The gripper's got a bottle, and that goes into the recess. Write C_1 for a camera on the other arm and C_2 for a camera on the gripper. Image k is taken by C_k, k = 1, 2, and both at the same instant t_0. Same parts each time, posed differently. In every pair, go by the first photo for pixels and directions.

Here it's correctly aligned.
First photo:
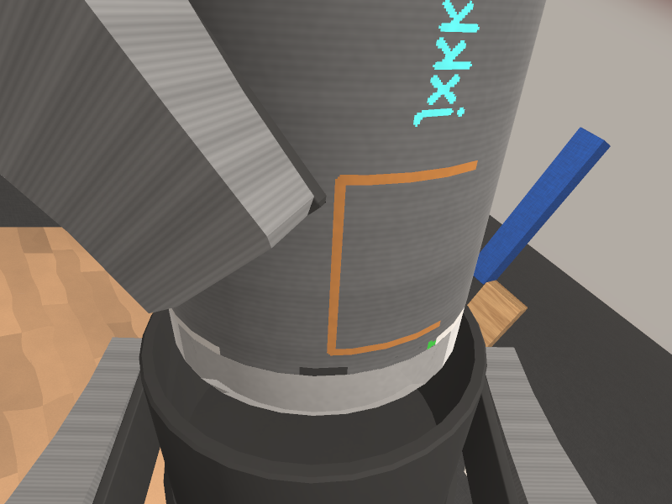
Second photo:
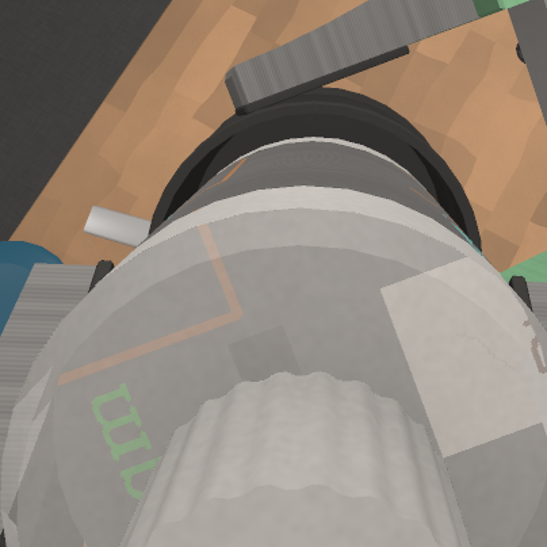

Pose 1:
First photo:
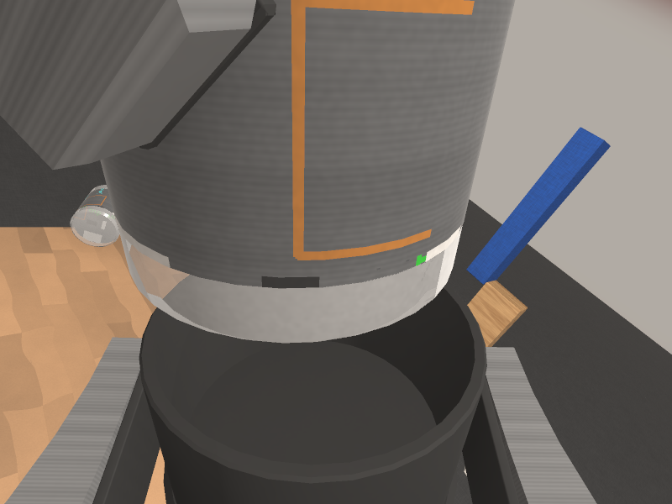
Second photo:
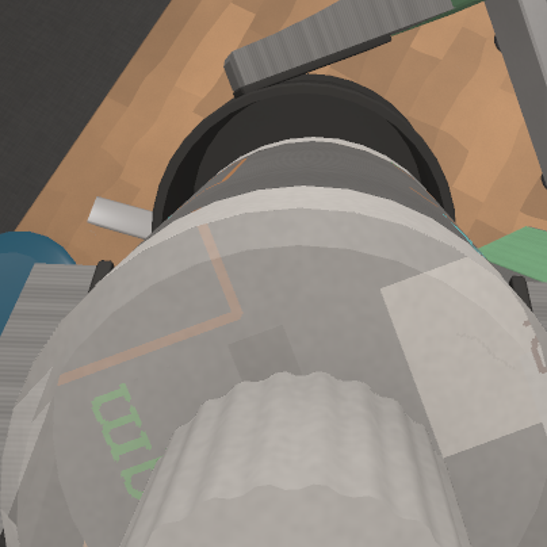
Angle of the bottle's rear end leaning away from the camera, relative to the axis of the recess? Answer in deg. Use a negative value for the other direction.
0
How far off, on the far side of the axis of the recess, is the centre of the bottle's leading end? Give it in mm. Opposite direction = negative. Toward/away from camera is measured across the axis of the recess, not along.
-0.7
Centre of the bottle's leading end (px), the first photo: x=296, y=246

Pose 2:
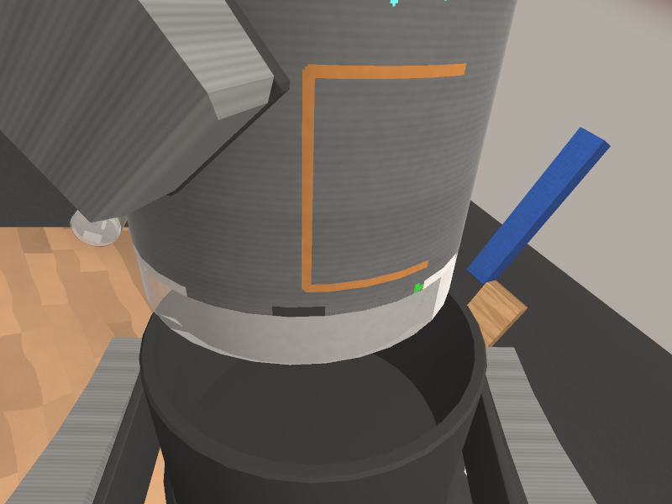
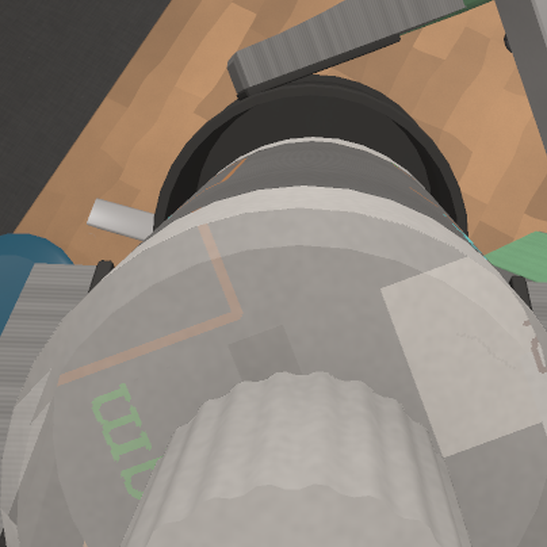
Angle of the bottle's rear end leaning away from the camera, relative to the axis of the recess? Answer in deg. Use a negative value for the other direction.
0
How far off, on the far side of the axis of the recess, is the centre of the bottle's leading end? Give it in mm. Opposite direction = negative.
+0.3
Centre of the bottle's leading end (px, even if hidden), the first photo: x=301, y=266
